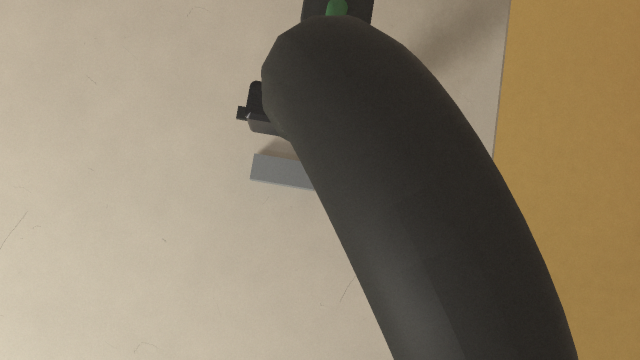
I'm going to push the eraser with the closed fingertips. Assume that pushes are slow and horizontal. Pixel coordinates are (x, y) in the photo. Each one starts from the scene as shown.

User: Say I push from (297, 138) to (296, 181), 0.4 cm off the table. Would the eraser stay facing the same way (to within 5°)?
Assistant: No

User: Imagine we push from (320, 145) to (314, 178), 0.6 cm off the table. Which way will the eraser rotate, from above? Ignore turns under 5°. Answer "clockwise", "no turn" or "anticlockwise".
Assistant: clockwise

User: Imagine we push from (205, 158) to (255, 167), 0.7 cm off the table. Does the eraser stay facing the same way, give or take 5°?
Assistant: Yes.

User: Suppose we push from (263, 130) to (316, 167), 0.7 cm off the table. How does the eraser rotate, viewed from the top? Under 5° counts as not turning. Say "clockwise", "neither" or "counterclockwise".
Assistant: clockwise
